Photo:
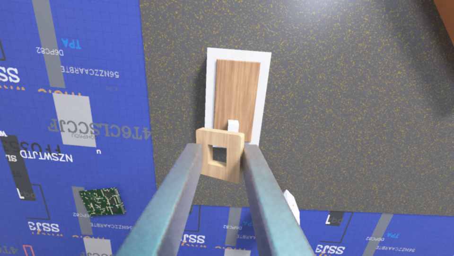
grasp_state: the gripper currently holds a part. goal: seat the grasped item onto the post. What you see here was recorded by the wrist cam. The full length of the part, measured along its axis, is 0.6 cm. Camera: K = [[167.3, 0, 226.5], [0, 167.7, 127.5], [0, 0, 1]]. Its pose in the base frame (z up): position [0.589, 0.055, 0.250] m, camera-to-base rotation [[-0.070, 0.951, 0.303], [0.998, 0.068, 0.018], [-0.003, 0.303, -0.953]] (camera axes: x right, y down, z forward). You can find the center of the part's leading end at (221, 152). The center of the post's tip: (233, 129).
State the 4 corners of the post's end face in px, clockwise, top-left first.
(228, 123), (238, 124), (237, 134), (227, 133)
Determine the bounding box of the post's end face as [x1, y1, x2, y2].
[227, 123, 238, 134]
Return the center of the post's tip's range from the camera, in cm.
17.2 cm
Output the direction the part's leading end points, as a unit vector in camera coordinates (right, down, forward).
[0.41, -0.20, 0.89]
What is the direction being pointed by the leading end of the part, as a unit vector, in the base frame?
[0.05, 0.41, -0.91]
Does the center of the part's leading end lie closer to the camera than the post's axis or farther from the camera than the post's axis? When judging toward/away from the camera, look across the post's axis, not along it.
closer
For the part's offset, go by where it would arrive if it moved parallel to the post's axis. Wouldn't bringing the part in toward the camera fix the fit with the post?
No
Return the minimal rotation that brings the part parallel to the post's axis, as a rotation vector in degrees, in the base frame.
[-24, 3, 0]
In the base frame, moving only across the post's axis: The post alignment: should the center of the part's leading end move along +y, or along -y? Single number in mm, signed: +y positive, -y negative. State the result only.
+10
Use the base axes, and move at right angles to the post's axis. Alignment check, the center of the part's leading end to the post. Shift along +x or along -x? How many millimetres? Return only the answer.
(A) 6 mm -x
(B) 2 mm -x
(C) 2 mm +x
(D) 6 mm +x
D
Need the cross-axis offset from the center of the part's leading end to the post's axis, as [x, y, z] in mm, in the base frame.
[5.5, 10.1, 0.0]
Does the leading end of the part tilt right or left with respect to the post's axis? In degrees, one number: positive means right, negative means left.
+24.1
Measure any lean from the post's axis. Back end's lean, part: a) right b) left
b
